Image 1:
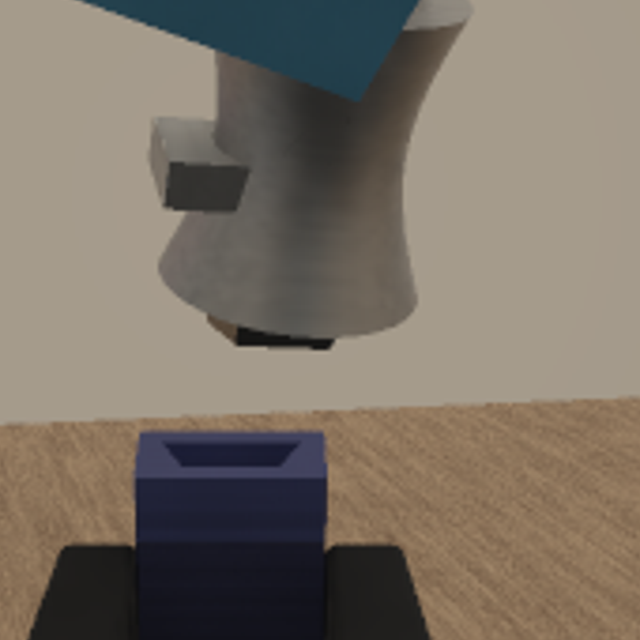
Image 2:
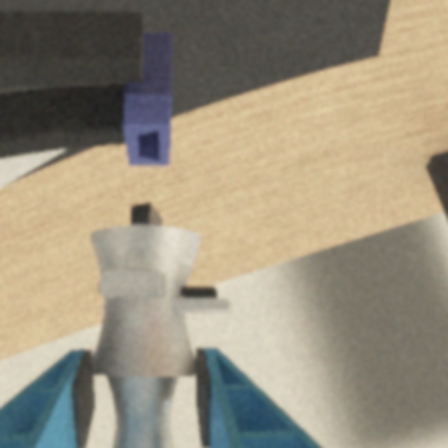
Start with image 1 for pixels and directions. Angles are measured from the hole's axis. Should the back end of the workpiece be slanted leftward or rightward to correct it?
It should be slanted leftward.
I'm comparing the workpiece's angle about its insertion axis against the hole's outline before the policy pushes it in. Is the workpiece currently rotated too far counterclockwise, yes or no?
Yes.
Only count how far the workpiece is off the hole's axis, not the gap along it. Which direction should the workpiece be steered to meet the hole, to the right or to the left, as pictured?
It should be steered to the left.
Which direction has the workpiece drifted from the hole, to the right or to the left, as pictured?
It has drifted to the right.
